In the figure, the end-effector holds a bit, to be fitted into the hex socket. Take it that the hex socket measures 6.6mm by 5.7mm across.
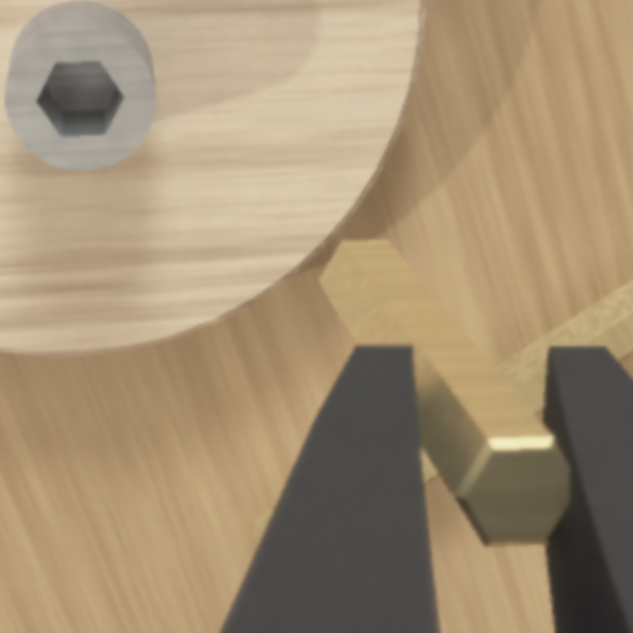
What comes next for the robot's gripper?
Swing the bit's tail end 3.9 degrees left and 6.3 degrees farther from the camera, pivoting on its tip. Turn it 3.0 degrees counterclockwise, as seen from its tail end. Move the bit 17.8 mm left and 8.3 mm closer to the camera. Then push it straight in.
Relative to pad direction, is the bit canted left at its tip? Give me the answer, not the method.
Yes
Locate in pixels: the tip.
(363, 278)
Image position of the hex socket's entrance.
(80, 99)
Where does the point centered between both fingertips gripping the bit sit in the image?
(476, 416)
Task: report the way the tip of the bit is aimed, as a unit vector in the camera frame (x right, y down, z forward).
[-0.19, -0.28, 0.94]
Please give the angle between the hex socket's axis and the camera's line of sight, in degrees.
15.1 degrees
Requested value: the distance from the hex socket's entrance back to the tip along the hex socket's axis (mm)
24.4 mm
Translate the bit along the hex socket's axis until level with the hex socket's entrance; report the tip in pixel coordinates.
(327, 170)
